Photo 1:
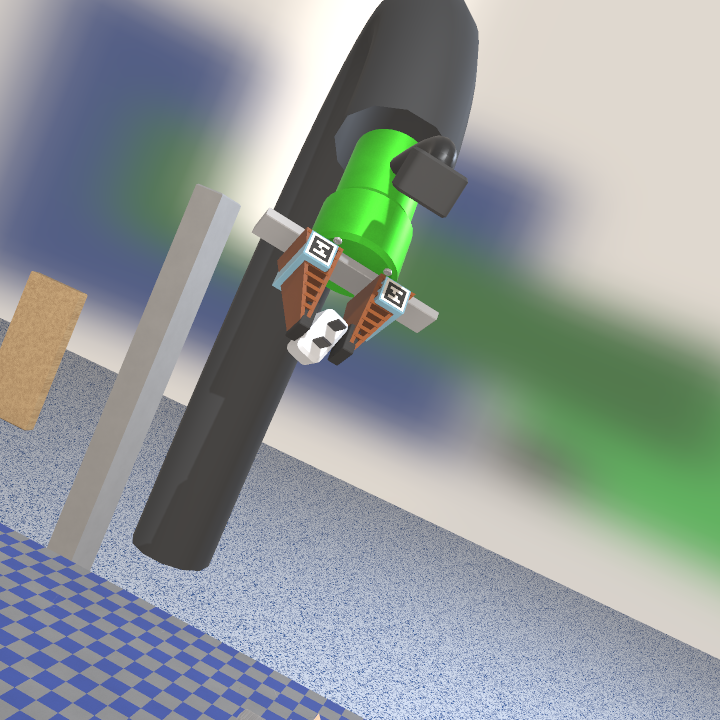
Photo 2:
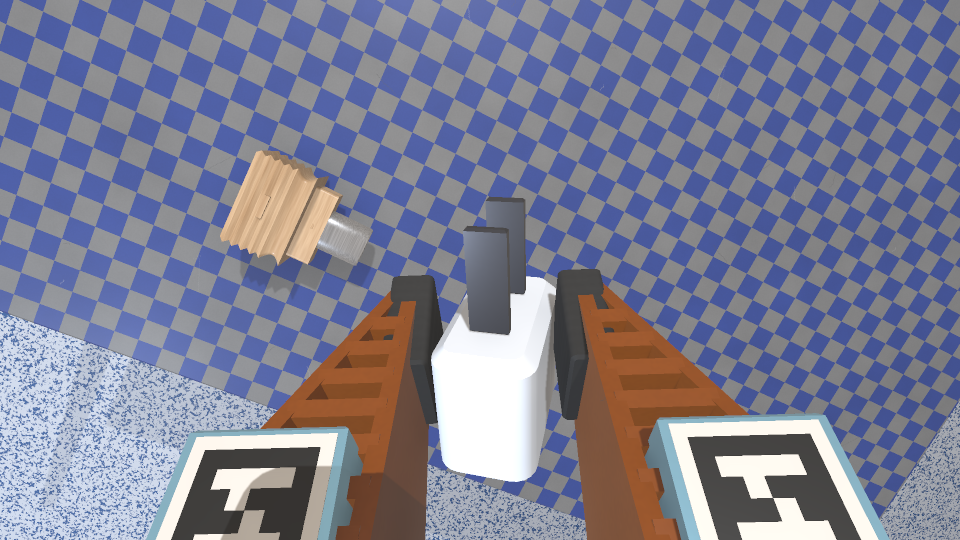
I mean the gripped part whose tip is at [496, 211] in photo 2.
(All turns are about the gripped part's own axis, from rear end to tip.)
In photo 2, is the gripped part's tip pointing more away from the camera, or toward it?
Toward
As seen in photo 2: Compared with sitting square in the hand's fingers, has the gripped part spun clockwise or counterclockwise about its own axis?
Clockwise
